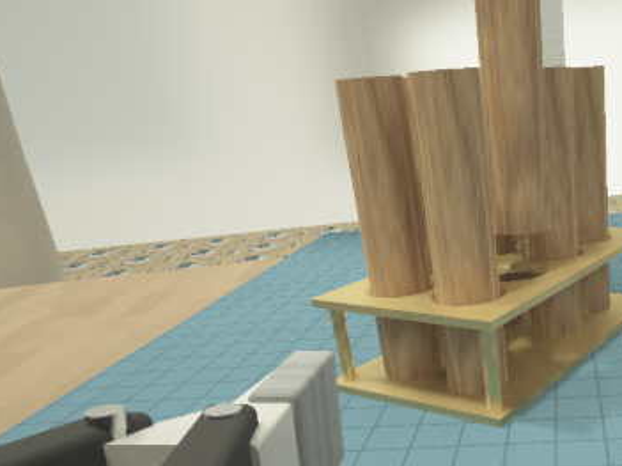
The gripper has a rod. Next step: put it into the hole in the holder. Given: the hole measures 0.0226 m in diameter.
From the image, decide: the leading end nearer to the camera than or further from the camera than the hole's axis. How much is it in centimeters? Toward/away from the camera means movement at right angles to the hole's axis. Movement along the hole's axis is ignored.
Hard to tell from this view: probably between 0.5 cm nearer and 0.6 cm further. I'd look again from closer, or from another side.

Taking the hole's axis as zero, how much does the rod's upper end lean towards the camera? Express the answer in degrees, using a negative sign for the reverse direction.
-1.7
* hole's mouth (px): (514, 271)
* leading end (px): (520, 229)
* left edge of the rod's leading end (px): (491, 231)
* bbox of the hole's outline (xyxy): [485, 264, 543, 279]
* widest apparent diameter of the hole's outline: 59 px
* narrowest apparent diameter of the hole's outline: 15 px
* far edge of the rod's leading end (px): (520, 225)
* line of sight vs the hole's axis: 75.5 degrees
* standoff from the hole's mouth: 1.5 cm
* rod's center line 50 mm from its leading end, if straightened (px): (509, 85)
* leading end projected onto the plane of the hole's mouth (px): (523, 269)
